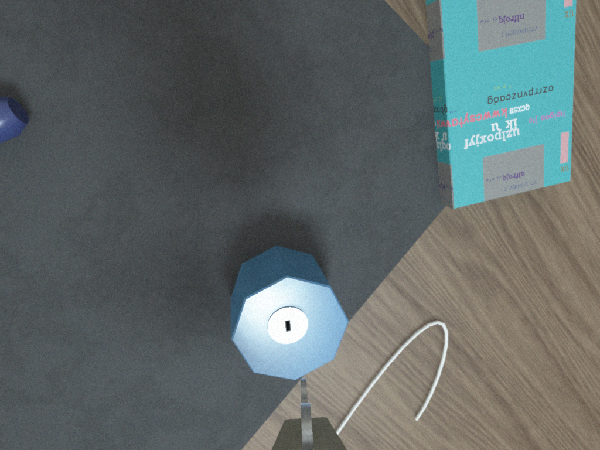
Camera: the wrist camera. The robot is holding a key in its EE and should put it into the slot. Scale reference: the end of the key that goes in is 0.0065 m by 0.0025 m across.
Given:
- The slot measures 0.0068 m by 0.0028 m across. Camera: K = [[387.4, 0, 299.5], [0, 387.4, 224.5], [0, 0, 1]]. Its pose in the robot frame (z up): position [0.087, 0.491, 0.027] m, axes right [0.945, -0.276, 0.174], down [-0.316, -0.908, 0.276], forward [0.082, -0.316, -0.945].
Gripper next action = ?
Tilt the key's back end 8 degrees right, pivoting on its tip. Shift the key 0.6 mm farther from the camera. Then slide it straight in.
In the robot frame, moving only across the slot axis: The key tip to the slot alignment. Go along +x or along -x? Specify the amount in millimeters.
-x, 0.1 mm
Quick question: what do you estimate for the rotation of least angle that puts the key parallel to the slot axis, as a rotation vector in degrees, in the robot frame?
[1, 8, 0]
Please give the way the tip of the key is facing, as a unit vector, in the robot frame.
[0.14, -0.02, -0.99]
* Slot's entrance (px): [287, 325]
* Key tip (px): [303, 380]
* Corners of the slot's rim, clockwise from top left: [284, 320], [290, 319], [291, 331], [285, 331]
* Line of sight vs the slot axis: 32 degrees
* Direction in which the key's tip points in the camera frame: [-0.04, -0.29, 0.96]
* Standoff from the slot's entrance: 44.7 mm
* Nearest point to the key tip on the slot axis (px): [303, 381]
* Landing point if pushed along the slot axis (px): [287, 324]
